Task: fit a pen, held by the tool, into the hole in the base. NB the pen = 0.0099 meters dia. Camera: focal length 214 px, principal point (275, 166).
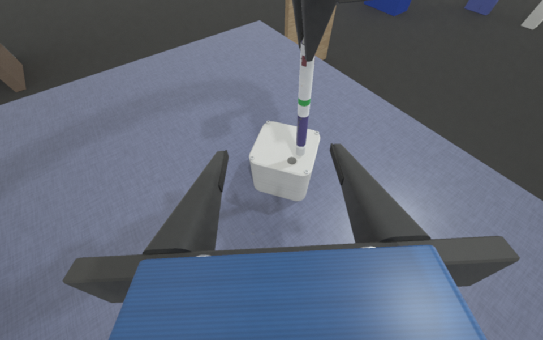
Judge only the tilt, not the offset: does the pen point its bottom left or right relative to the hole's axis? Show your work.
Bottom at (300, 153)
50 mm back along its center line: (303, 115)
If it were straight, that would be at (305, 117)
The difference has a component of 2.7 px left
At about 1.16 px/mm, that's 2.7 / 1.16 = 2.3 mm
Its tail end leans asin(2.3 / 50) = 3° that way, so its bottom points right
Answer: Right
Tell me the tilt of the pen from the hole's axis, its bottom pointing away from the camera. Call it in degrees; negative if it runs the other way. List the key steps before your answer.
If it were straight, the pen would be seen about 38° from end-on
It's seen about 40° from end-on
Its tail end leans 40 - 38 = 2° away from the camera, so its bottom points toward the camera
Answer: -2
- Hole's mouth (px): (291, 160)
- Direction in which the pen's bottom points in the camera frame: [0.04, 0.60, 0.80]
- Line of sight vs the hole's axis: 36 degrees
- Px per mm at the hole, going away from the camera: 0.7
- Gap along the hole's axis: 11.1 mm
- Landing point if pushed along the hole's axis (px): (299, 159)
